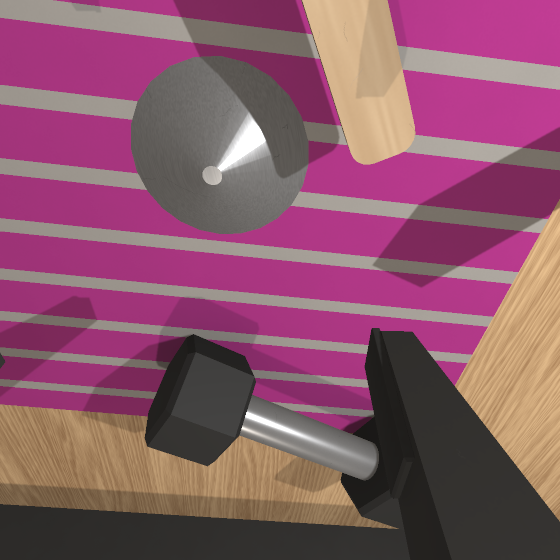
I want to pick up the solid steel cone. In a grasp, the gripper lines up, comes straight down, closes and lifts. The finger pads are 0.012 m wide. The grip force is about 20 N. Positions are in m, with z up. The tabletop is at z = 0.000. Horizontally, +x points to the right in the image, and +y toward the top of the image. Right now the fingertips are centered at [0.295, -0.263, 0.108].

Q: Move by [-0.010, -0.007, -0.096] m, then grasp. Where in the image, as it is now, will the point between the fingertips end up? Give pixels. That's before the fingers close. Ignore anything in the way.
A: [209, 197]

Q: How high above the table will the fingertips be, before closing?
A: 0.012 m

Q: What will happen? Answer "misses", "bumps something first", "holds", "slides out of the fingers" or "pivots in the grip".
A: slides out of the fingers
